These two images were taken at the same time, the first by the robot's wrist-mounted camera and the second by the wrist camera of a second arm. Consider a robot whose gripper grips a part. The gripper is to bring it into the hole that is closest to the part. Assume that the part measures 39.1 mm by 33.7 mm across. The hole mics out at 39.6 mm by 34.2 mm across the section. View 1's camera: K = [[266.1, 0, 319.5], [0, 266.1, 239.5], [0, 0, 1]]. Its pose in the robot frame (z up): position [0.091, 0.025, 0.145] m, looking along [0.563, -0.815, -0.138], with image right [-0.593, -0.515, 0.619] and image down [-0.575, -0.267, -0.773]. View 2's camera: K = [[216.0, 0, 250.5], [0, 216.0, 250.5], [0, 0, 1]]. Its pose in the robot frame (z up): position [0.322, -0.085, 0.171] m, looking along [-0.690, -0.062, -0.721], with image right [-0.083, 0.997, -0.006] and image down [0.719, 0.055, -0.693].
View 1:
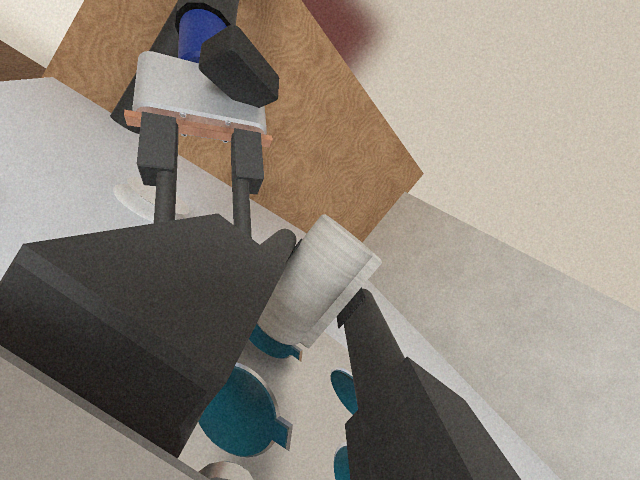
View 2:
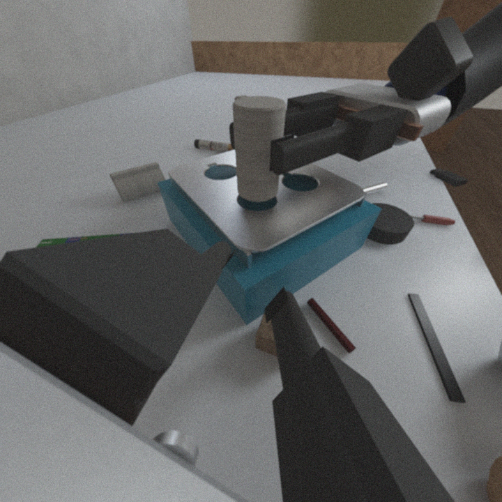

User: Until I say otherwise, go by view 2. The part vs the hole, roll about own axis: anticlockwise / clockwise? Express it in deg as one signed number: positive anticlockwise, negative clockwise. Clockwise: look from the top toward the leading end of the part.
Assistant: 0
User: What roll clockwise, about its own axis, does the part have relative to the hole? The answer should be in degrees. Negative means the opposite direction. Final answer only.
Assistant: 0
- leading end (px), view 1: (276, 322)
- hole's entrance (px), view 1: (268, 331)
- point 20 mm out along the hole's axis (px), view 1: (290, 304)
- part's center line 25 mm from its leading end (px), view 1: (303, 288)
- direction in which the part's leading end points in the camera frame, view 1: [-0.62, 0.77, 0.14]
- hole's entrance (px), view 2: (257, 198)
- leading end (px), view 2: (257, 191)
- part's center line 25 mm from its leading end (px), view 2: (258, 161)
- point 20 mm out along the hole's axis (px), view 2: (257, 176)
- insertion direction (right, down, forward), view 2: [0.01, 0.69, 0.72]
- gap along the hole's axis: 7.2 mm
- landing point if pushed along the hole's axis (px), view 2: (257, 198)
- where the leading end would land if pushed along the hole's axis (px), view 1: (268, 331)
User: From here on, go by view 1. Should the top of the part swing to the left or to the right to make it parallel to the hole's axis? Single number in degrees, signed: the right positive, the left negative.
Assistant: 0
